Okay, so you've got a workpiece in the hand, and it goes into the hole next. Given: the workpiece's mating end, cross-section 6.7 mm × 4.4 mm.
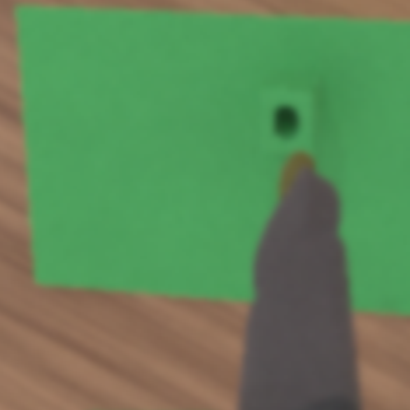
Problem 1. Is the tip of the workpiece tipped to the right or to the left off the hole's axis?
Left
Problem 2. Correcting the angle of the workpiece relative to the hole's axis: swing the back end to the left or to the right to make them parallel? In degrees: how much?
7 degrees left
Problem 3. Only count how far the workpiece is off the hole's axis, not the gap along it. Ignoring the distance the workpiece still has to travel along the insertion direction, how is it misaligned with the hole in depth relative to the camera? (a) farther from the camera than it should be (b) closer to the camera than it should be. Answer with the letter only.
b
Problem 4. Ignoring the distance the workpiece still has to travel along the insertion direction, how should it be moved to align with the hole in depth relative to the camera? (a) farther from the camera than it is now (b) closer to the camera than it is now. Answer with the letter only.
a
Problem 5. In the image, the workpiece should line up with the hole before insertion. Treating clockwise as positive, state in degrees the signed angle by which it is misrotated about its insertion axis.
+32°
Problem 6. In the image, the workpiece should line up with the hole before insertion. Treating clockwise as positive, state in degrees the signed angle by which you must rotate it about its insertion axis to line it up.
-32°
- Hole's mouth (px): (286, 123)
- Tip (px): (297, 168)
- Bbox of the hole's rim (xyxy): [273, 105, 298, 140]
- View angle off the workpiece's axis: 23 degrees
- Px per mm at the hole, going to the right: 5.4
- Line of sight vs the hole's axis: 21 degrees
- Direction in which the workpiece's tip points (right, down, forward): [0.01, -0.25, 0.97]
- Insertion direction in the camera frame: [0.14, -0.24, 0.96]
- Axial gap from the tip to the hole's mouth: 21 mm
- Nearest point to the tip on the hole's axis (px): (266, 167)
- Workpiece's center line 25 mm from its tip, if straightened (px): (272, 240)
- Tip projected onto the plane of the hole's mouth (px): (312, 124)
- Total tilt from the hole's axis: 7 degrees
